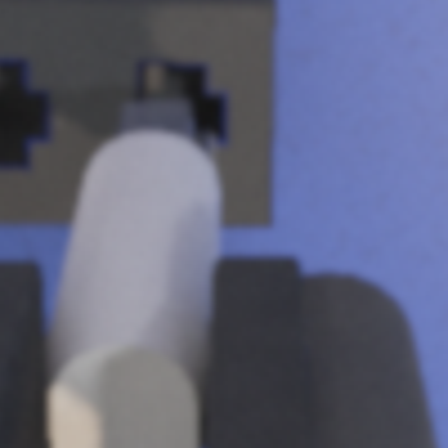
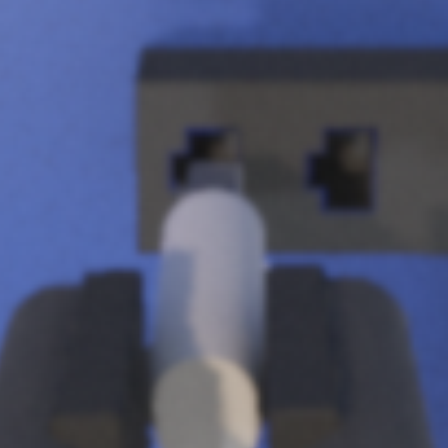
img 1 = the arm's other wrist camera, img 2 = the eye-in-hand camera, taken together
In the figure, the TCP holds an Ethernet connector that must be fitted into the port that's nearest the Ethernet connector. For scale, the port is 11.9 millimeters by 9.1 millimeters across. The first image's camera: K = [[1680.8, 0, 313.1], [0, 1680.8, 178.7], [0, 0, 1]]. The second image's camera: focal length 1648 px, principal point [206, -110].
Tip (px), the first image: [160, 155]
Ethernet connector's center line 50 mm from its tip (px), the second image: [207, 386]
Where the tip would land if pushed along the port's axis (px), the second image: [218, 170]
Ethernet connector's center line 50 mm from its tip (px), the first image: [130, 386]
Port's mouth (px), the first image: [173, 117]
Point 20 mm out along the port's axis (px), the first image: [165, 182]
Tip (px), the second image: [217, 203]
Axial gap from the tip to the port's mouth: 12.0 mm
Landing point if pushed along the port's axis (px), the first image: [165, 118]
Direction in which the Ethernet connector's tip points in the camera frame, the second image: [0.03, -0.19, 0.98]
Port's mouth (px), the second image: [212, 170]
